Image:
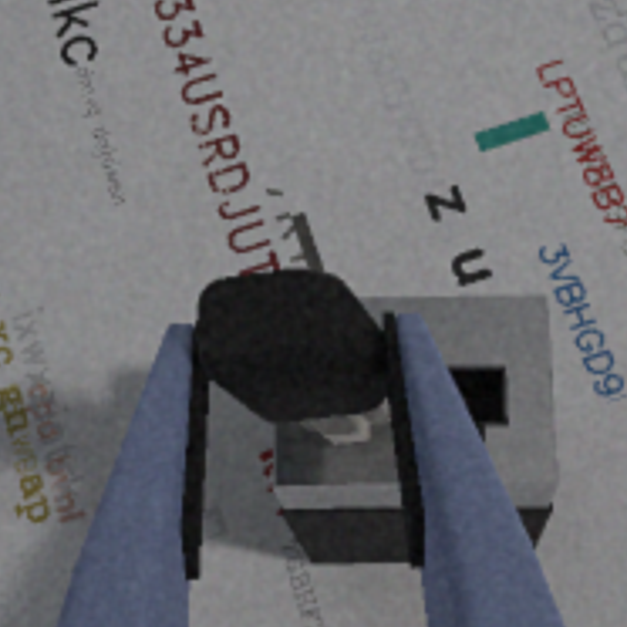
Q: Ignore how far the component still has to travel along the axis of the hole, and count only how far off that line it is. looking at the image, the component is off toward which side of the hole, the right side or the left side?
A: the left side
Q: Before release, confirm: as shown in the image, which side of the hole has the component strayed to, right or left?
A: Left
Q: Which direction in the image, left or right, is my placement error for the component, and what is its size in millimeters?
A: Left, 14.8 mm
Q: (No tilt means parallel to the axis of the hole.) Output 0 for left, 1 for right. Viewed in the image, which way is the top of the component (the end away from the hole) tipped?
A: 0
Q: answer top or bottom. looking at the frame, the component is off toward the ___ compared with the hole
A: bottom
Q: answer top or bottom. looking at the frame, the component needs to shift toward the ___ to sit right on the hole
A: top
